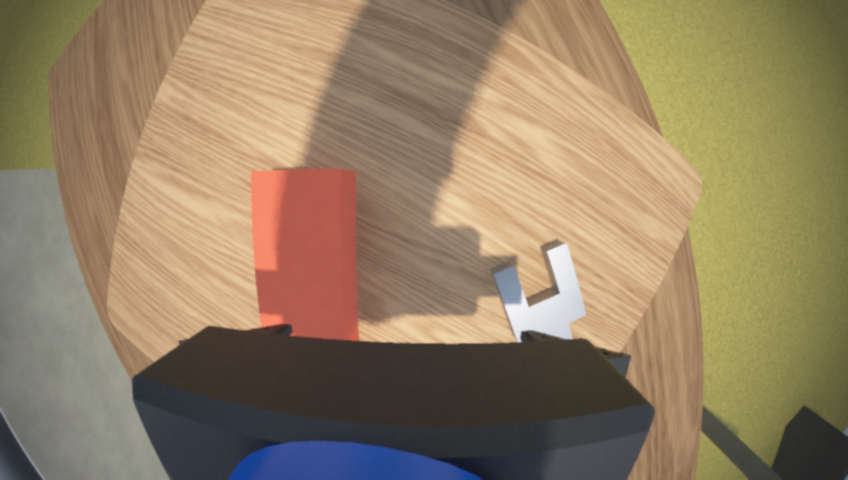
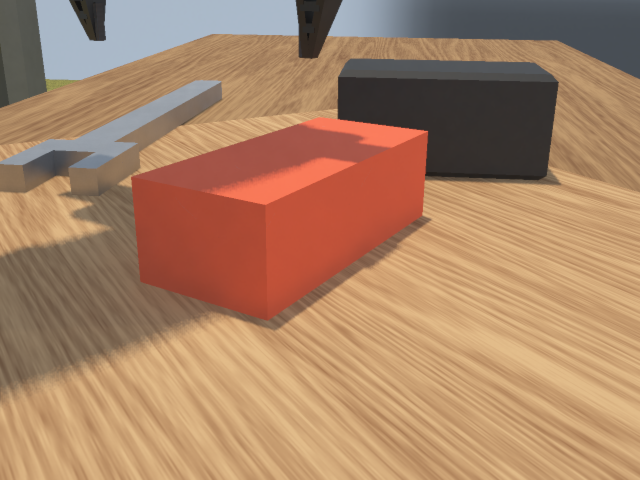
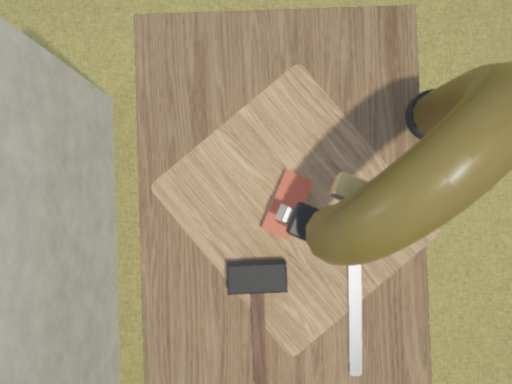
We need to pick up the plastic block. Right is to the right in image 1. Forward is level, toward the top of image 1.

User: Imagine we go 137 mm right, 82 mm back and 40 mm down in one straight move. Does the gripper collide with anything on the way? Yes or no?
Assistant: No
